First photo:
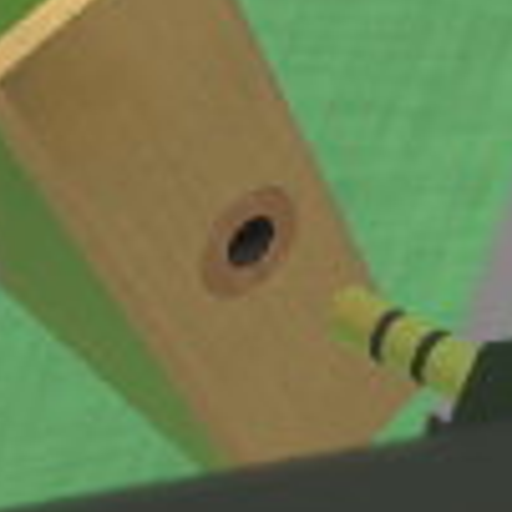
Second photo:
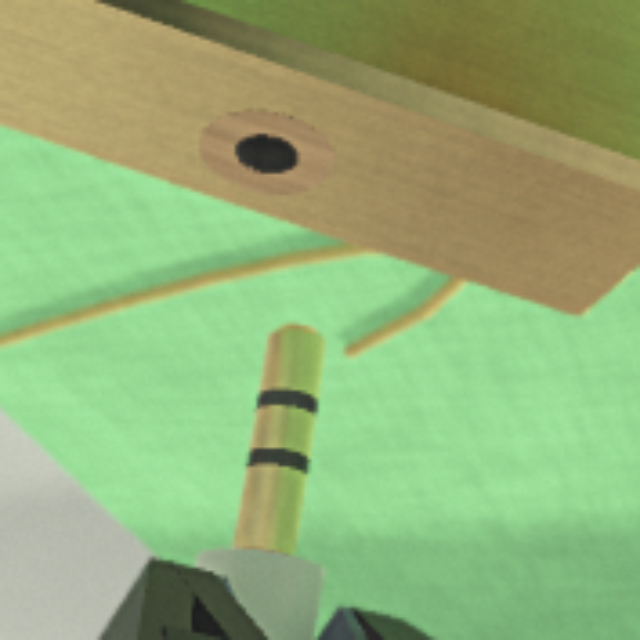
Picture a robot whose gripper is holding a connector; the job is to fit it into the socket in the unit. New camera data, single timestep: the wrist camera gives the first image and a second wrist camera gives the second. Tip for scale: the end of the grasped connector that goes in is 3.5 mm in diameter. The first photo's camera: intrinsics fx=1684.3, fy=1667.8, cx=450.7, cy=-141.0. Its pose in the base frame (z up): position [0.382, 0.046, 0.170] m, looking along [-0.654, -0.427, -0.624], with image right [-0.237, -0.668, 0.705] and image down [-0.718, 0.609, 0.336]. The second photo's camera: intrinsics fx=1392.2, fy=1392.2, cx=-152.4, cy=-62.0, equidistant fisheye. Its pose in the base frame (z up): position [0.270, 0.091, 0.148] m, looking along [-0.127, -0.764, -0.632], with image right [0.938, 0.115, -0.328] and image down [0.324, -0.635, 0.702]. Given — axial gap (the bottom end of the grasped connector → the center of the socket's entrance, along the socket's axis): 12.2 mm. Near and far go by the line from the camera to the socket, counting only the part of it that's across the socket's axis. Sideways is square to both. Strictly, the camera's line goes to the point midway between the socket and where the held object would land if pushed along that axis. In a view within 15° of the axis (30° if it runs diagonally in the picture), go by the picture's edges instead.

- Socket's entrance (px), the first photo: x=250, y=242
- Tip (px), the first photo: x=341, y=309
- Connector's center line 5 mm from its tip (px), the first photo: x=398, y=339
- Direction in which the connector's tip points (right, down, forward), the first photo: [-0.75, -0.21, 0.62]
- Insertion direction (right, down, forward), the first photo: [-0.71, -0.34, 0.62]
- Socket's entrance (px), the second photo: x=266, y=154
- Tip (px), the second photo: x=297, y=332
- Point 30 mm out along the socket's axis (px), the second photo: x=166, y=605
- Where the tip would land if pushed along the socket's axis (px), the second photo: x=325, y=164
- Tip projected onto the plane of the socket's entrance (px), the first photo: x=223, y=221
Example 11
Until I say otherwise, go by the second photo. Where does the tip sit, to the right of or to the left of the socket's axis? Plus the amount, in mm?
Right, 3.8 mm
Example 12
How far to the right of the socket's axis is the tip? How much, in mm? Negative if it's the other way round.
3.8
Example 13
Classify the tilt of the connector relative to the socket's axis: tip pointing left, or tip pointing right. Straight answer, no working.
Left
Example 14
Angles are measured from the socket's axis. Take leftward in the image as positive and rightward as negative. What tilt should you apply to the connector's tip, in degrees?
-2.5°
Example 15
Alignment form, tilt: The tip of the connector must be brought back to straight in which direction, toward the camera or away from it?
The tip must be brought back 7.2° away from the camera.
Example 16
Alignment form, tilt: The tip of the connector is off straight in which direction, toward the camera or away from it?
The tip is off straight by 7.2° toward the camera.
